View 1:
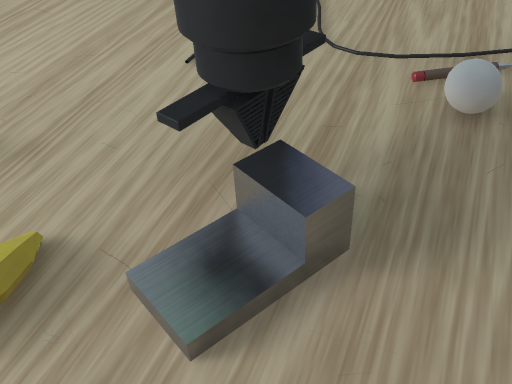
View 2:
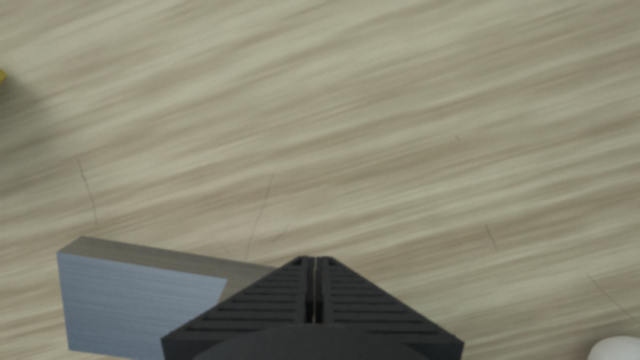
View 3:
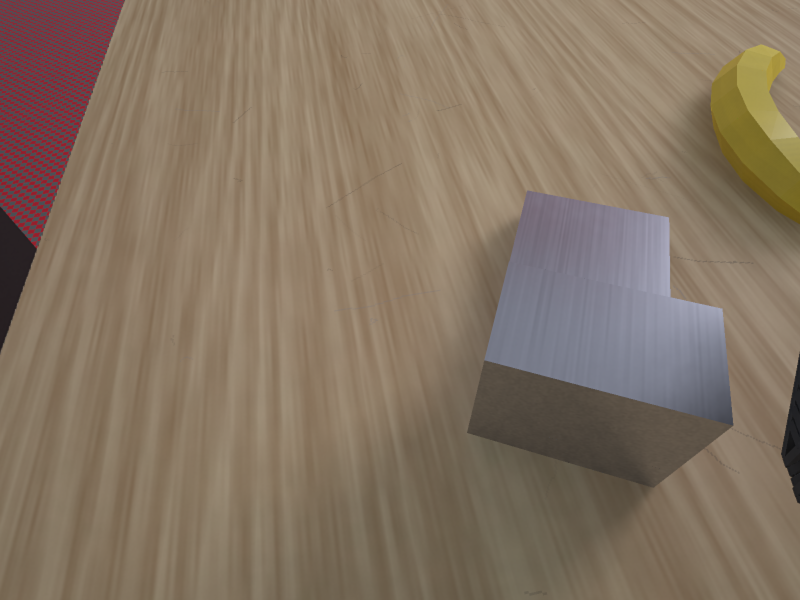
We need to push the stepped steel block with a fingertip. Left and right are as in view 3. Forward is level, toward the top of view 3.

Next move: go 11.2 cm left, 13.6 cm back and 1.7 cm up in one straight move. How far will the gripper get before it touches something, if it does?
All the way
